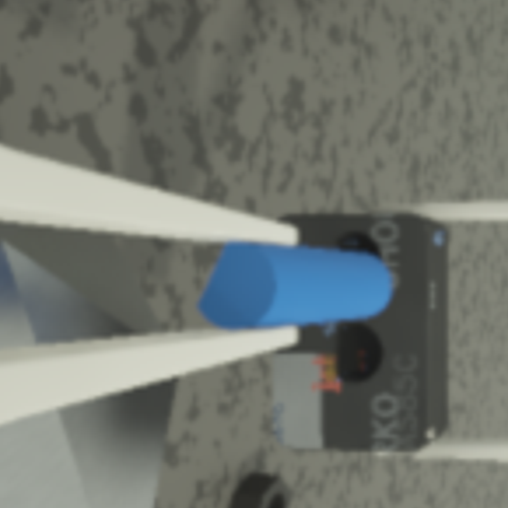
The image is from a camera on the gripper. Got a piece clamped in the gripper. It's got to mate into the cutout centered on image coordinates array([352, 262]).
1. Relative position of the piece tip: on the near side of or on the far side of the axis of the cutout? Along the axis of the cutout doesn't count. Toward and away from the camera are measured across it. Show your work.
Tip at (361, 285), cutout at (352, 262)
Gap along the axis ≈ 22.2 mm
Pushed straight in, it lands at (394, 285)
Its miss has a component of 42.0 px to the near side
Scale that way ≈ 4.65 px/mm
Offset = 42.0 / 4.65 = 9.0 mm
Answer: Near side

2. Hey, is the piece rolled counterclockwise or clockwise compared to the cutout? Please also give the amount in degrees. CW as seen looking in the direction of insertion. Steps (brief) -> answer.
Across its tip, its midline runs from (347, 313) to (374, 257)
Matched to the cutout, that would run from (361, 316) to (360, 254)
So it's rolled about 27° clockwise
Answer: Clockwise, 27 degrees

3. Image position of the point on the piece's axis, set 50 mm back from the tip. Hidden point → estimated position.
(243, 285)

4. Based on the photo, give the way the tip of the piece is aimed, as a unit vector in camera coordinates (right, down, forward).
[0.19, -0.05, 0.98]

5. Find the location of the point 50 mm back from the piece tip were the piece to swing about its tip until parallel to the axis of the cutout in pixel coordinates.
(243, 285)

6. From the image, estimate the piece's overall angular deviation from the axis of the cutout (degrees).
0 degrees

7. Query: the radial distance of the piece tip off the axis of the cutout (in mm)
10.1 mm
